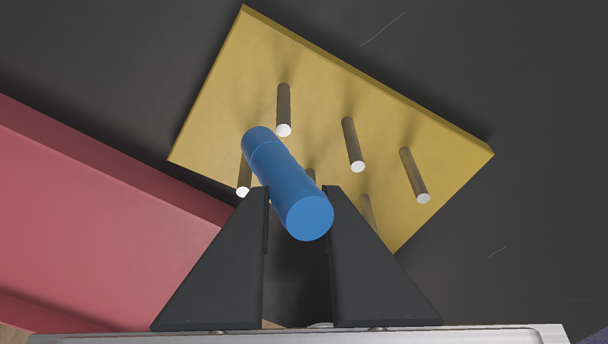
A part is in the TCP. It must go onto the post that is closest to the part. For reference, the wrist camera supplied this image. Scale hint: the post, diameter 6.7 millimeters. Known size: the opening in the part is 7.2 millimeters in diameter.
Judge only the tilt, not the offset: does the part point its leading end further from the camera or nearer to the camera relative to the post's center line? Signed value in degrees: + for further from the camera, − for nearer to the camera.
+16
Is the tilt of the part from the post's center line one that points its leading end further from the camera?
Yes
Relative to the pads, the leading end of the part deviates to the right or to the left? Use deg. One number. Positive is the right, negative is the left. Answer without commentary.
-16
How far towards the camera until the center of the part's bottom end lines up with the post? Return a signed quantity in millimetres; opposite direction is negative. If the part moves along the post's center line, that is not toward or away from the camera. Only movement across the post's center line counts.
+2.7
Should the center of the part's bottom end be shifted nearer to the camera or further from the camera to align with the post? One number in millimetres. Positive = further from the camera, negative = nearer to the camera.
-2.7
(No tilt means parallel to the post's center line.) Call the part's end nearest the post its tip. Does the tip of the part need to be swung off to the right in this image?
Yes.
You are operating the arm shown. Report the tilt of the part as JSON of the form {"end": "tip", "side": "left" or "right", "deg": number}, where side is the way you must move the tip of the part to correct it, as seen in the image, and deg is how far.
{"end": "tip", "side": "right", "deg": 14}
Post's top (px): [283, 130]
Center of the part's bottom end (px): [259, 143]
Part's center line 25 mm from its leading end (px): [272, 164]
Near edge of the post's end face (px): [283, 123]
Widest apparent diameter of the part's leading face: 37 px
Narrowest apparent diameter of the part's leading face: 35 px
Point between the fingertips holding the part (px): [295, 189]
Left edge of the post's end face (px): [275, 130]
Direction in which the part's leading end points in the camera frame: [-0.29, -0.35, 0.89]
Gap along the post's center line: 7.6 mm
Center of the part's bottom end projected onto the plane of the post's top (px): [259, 134]
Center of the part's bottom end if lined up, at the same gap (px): [283, 139]
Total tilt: 21°
